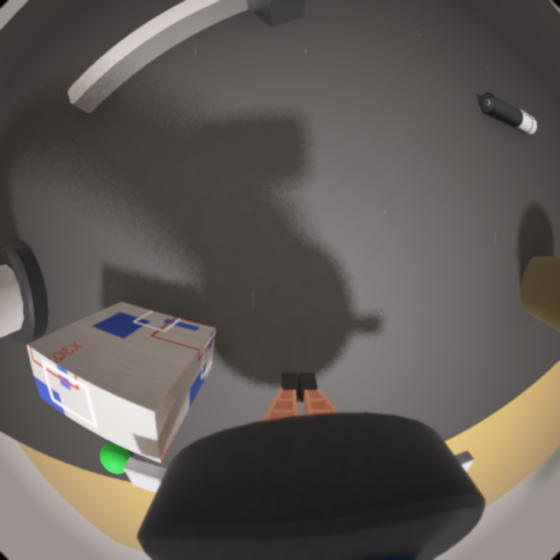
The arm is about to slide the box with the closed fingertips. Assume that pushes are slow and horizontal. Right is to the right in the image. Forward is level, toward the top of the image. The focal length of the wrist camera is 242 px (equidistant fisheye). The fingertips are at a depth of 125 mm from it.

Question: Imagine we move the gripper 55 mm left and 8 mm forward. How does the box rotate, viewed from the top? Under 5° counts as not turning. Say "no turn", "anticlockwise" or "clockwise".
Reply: no turn

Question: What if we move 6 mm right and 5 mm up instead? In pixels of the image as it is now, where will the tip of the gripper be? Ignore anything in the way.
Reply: [309, 383]

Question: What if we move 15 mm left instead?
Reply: [270, 378]

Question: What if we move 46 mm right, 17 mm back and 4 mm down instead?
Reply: [371, 393]

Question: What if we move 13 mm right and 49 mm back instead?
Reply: [315, 438]

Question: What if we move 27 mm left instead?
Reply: [249, 377]
